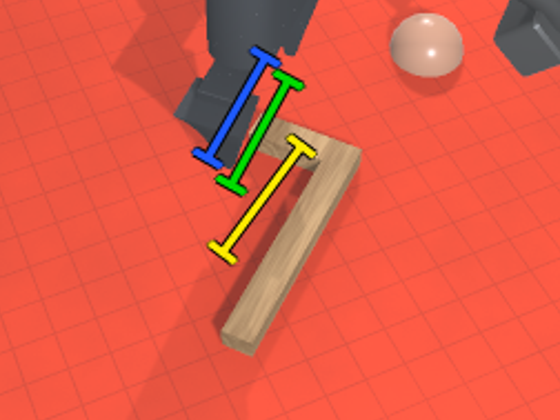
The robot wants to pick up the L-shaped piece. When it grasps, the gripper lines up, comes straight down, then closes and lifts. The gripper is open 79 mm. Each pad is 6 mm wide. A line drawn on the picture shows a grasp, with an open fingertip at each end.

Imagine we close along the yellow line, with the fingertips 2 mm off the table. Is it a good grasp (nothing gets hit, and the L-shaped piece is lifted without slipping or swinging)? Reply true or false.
false
